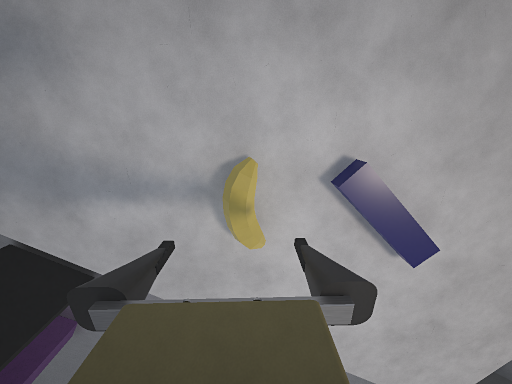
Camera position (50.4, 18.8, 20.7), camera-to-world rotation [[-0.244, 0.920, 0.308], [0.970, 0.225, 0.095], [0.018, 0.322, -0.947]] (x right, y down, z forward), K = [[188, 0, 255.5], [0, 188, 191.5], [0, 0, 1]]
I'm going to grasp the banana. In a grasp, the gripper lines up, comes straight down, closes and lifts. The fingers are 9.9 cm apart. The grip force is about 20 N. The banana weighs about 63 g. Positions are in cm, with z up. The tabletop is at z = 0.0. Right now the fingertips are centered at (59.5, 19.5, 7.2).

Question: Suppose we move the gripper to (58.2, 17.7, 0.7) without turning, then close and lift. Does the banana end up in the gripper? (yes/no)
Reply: yes

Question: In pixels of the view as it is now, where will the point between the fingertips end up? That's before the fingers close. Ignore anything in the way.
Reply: (226, 196)
